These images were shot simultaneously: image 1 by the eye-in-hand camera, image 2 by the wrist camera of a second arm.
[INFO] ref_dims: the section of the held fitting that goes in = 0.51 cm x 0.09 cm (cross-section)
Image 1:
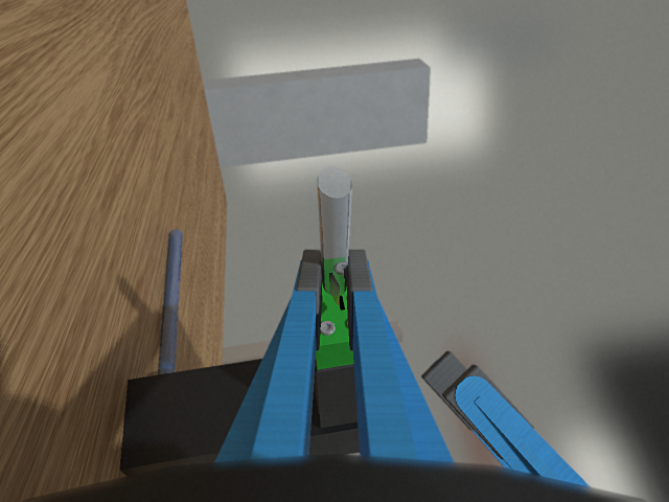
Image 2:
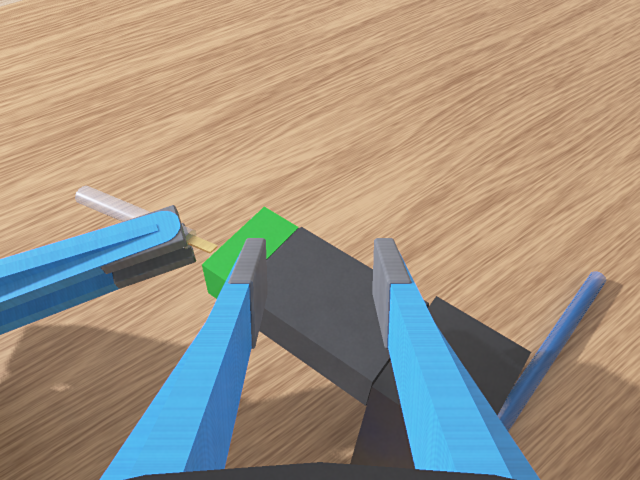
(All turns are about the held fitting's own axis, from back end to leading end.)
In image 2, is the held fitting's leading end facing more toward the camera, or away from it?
toward
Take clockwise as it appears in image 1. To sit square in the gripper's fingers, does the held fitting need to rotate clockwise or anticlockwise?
clockwise
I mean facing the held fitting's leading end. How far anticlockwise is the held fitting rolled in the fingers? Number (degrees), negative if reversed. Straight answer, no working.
-27.1
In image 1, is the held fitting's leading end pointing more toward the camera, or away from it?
away
